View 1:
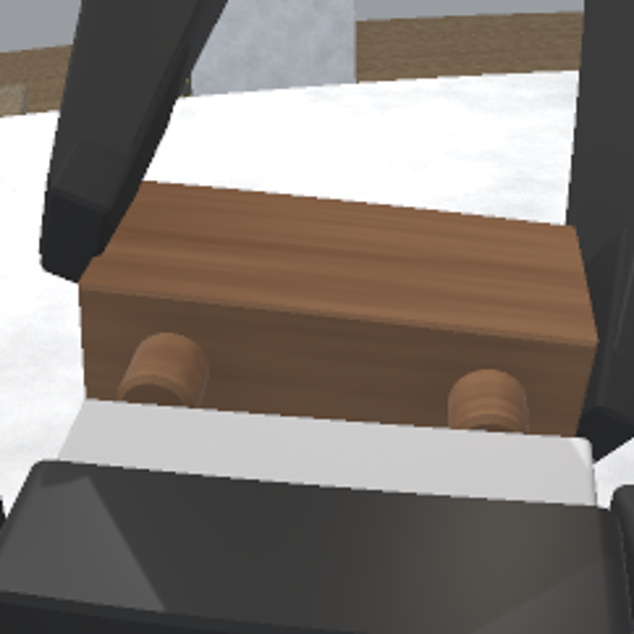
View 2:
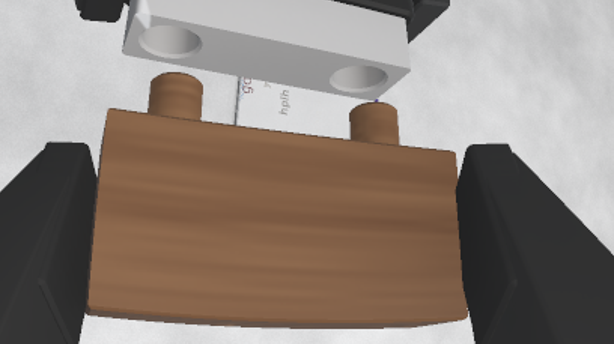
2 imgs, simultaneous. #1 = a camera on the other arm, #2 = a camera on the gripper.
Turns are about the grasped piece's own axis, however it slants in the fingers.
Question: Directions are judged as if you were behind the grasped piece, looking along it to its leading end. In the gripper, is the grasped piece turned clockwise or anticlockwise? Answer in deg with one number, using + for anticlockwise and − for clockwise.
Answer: -18

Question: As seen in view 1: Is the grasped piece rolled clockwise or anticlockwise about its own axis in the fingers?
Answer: Anticlockwise
